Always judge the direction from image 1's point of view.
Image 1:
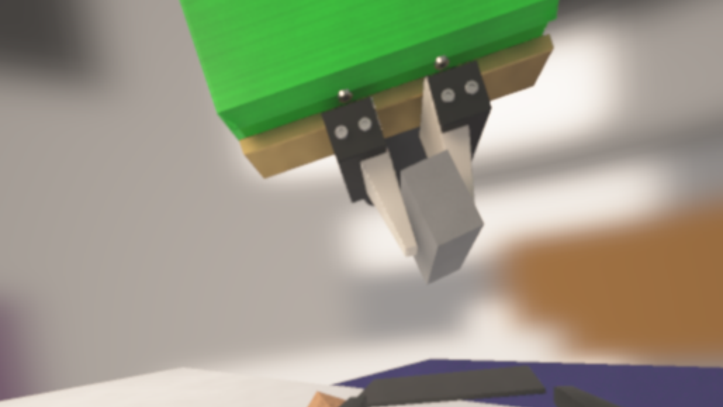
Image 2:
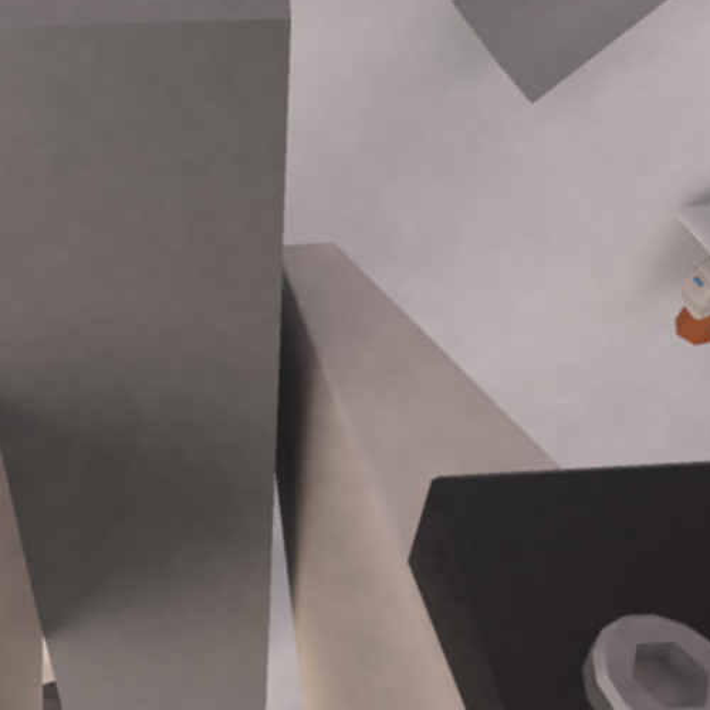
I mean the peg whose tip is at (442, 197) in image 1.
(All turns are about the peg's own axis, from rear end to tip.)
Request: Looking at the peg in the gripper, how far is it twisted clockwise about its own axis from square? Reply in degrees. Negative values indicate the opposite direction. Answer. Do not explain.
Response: -7.1

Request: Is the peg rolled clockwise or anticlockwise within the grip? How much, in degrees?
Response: anticlockwise, 7.1°
